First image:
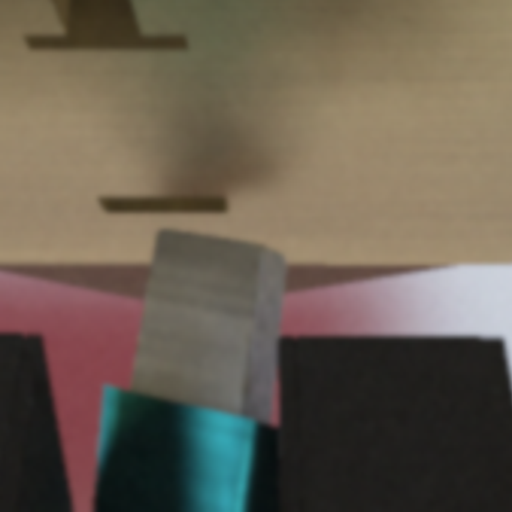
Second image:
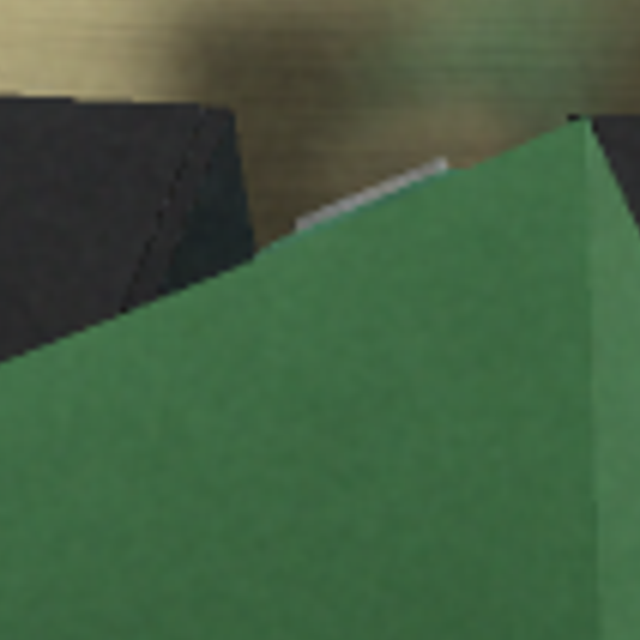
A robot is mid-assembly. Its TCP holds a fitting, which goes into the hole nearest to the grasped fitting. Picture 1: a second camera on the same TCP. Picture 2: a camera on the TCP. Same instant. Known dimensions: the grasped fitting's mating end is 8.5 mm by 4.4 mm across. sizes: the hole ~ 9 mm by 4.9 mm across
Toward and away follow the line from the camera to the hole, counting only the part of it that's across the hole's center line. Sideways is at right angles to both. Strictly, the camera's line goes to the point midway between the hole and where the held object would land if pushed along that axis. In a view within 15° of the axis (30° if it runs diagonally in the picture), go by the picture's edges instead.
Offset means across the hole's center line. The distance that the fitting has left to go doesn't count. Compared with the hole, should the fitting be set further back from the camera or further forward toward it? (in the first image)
Further forward
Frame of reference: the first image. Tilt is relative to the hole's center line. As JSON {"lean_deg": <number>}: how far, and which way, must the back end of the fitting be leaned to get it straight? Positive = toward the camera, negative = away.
{"lean_deg": 5}
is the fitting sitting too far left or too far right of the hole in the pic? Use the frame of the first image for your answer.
too far right
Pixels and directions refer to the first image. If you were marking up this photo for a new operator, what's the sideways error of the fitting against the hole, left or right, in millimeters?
Right, 4.0 mm
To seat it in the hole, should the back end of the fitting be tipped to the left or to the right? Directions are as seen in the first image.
right
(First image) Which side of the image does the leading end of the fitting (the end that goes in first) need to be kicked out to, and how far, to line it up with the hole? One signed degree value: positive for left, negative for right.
9°
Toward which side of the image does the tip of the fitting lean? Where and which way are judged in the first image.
Right
